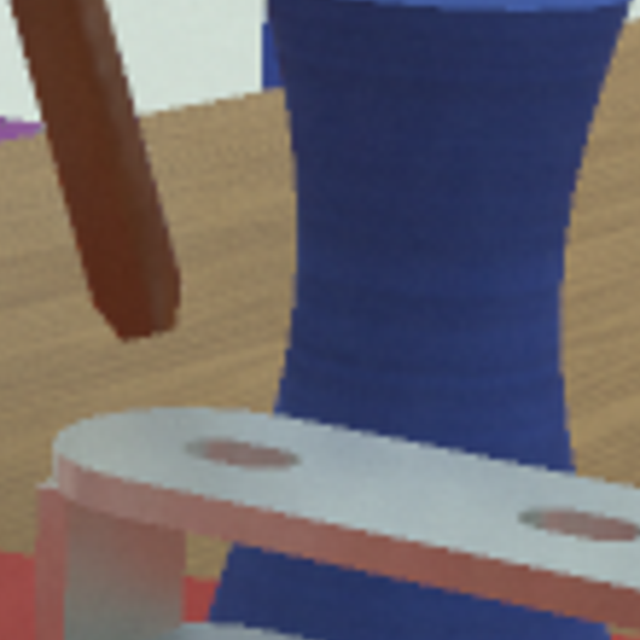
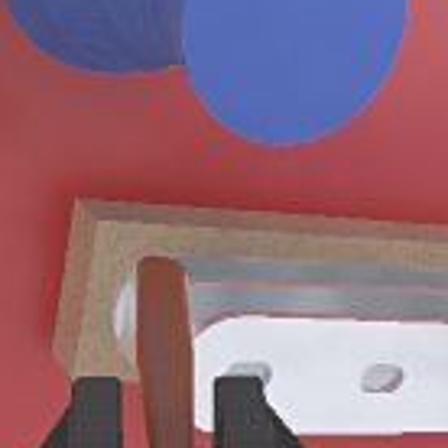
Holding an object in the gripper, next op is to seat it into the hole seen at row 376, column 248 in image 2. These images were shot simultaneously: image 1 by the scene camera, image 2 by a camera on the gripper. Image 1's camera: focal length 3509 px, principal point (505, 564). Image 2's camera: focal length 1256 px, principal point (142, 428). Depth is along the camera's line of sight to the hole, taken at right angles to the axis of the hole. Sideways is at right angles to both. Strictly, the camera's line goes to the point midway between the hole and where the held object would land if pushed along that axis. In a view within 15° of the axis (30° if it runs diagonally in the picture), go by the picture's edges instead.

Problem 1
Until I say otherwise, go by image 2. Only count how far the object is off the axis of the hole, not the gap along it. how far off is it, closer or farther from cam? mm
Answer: closer, 32.9 mm

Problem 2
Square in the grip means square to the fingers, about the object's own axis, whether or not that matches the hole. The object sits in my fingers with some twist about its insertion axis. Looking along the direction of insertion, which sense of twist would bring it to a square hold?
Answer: Counterclockwise

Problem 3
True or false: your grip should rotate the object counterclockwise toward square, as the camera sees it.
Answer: True

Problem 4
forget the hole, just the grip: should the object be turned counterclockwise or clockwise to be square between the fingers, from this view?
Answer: counterclockwise

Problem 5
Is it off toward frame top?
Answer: Yes

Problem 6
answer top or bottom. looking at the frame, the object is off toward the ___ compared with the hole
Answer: top

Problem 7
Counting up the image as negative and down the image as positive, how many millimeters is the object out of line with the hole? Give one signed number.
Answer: -3.9 mm

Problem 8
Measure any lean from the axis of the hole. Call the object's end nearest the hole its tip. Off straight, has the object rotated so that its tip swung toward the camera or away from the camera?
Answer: Away from the camera

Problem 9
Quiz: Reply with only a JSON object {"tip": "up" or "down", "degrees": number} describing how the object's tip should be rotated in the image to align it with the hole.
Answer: {"tip": "down", "degrees": 13}
